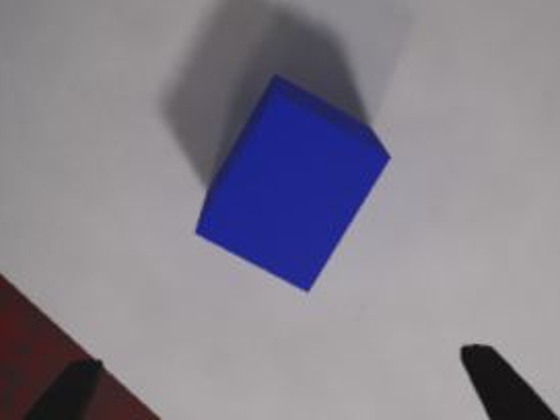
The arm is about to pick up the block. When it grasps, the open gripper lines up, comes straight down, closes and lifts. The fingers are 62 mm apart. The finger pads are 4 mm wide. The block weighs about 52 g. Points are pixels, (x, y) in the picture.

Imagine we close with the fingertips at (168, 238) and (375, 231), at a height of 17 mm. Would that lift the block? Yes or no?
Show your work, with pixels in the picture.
Way in: clear.
The fingers overlap it by 20 mm from their tips.
They meet a corner or a slope.
That's too steep for friction to hold.
Answer: No
